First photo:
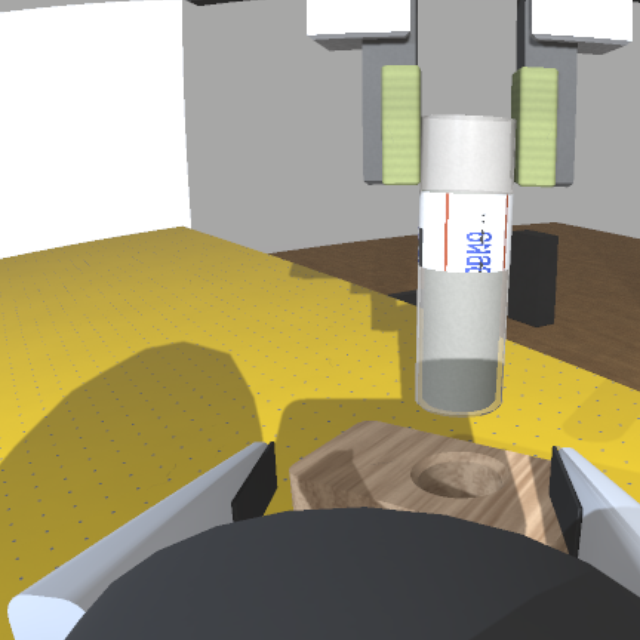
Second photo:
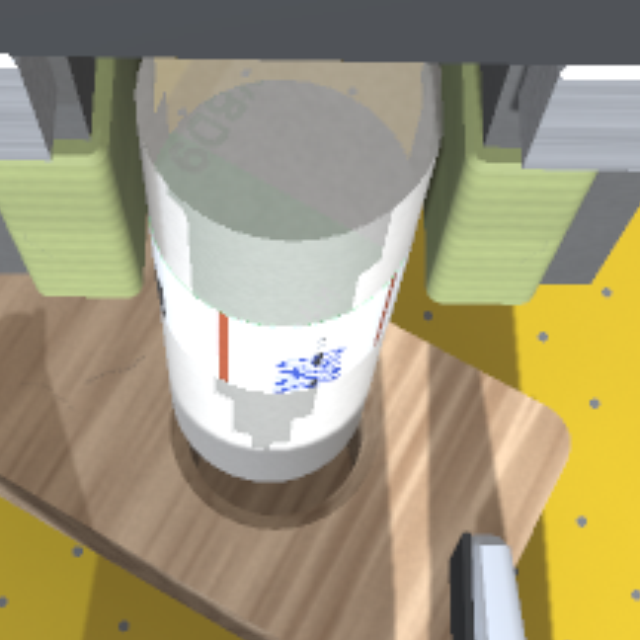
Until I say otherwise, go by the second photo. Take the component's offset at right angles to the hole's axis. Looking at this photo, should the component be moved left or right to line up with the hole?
It should be moved right.

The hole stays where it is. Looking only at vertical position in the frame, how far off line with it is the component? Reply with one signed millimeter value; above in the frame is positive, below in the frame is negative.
-0.7 mm

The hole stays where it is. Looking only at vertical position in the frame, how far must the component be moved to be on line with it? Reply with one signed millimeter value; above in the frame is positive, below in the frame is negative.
+0.7 mm

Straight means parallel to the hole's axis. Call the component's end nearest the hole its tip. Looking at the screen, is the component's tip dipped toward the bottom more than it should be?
Yes

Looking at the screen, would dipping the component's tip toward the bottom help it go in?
No

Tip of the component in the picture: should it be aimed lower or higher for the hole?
higher

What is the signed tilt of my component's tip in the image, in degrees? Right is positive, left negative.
-1.6°

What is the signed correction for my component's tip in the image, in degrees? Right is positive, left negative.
1.6°
